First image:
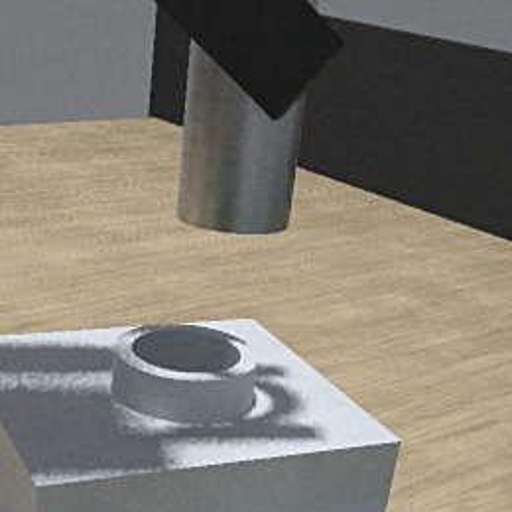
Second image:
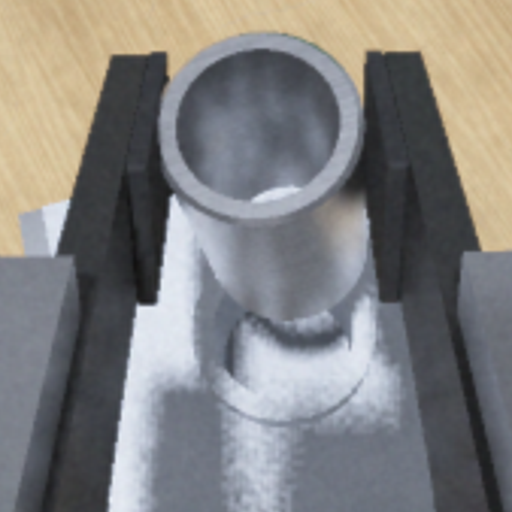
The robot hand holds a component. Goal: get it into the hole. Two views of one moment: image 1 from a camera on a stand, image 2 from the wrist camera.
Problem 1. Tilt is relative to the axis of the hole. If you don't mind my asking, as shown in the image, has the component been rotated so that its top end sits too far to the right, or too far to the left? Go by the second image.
Its top end sits 2.8° too far to the left.
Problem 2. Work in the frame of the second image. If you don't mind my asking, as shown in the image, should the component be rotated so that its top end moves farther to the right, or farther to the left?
Its top end should move 2.8° farther to the right.
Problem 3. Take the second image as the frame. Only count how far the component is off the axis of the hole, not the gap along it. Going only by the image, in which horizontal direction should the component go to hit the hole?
Leftward
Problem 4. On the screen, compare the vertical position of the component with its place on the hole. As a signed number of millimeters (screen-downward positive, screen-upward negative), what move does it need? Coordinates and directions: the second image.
+6.6 mm
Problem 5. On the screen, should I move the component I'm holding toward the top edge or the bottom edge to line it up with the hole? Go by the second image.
bottom
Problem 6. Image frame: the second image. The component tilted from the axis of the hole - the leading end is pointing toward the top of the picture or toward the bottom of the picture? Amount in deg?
0.0°
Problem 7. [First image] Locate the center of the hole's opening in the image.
(186, 350)
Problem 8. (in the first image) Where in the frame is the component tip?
(232, 220)
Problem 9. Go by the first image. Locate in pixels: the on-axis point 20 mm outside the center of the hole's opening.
(195, 264)
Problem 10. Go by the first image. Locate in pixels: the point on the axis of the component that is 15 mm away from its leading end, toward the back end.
(240, 146)
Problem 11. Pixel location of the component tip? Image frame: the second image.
(288, 244)
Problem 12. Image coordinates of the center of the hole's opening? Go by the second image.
(283, 329)
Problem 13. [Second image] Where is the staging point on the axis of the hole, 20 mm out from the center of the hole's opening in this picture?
(279, 302)
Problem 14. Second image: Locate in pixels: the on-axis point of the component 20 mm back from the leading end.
(277, 201)
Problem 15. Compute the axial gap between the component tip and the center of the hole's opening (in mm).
30.3 mm
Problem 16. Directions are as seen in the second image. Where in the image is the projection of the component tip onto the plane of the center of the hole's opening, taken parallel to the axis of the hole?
(292, 293)
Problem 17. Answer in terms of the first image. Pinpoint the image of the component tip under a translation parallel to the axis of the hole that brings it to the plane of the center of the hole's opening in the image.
(216, 354)
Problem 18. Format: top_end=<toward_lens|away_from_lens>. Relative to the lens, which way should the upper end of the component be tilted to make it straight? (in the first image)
top_end=toward_lens
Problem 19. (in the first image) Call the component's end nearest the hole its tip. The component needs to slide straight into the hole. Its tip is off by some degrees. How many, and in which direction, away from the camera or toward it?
2.7 degrees, toward the camera.
